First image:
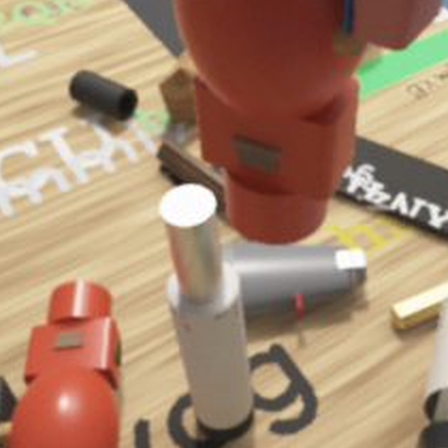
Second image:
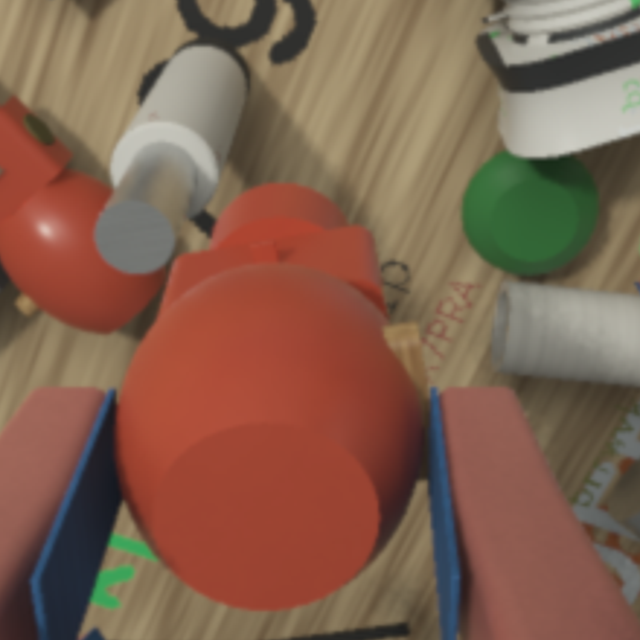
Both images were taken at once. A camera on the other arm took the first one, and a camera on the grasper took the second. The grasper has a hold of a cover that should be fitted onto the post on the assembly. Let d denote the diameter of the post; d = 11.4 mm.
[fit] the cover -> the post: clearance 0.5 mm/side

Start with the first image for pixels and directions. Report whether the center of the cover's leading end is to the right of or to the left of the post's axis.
right
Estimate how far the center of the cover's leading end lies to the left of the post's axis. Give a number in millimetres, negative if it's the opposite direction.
-17.8
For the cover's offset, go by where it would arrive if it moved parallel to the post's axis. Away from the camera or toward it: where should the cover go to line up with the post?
Away from it
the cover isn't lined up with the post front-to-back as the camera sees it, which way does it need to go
back, away from the camera
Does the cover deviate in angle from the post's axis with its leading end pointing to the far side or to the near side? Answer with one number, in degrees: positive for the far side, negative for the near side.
0.7
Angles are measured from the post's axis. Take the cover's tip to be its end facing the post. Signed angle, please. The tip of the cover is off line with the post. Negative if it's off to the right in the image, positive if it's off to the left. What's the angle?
1.9°
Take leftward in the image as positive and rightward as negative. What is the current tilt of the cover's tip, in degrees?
1.9°
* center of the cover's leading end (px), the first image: (277, 207)
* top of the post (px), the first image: (187, 205)
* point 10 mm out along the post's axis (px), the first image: (181, 171)
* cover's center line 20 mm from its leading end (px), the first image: (276, 129)
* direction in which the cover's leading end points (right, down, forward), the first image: [-0.02, 0.69, 0.73]
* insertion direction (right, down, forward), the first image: [0.01, 0.69, 0.72]
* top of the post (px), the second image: (134, 237)
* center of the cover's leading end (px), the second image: (283, 250)
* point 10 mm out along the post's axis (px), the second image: (121, 265)
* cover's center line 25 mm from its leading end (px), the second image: (278, 329)
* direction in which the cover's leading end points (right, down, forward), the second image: [-0.08, -0.40, 0.91]
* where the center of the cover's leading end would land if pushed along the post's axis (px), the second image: (287, 223)
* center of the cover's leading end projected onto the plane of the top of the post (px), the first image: (278, 241)
